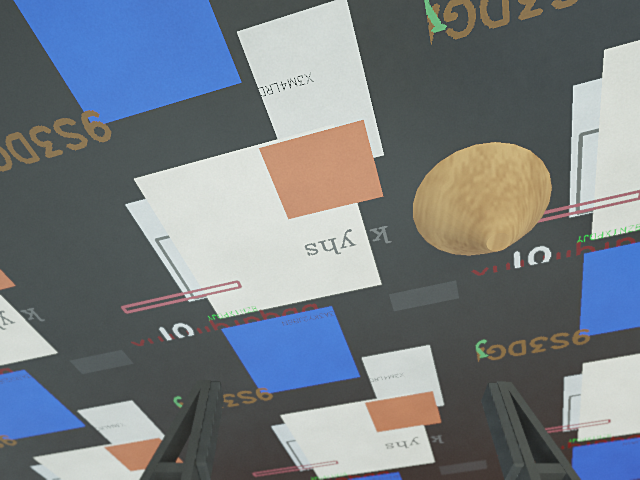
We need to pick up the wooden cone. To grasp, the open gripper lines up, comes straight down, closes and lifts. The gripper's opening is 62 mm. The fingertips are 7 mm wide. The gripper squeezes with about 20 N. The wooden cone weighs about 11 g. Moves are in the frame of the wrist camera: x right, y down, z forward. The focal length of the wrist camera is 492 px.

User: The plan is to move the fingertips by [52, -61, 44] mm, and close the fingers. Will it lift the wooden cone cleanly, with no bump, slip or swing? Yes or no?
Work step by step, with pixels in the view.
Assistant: Open fingertips: [410, 160] and [600, 162]
Their height above the table: 12 mm
Way in: clear.
Between the pads: nothing. They close 7 mm to the side of it.
Answer: No

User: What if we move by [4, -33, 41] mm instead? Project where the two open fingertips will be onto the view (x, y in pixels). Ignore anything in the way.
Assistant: [262, 248] and [455, 249]

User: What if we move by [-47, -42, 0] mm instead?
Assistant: [24, 210] and [287, 213]
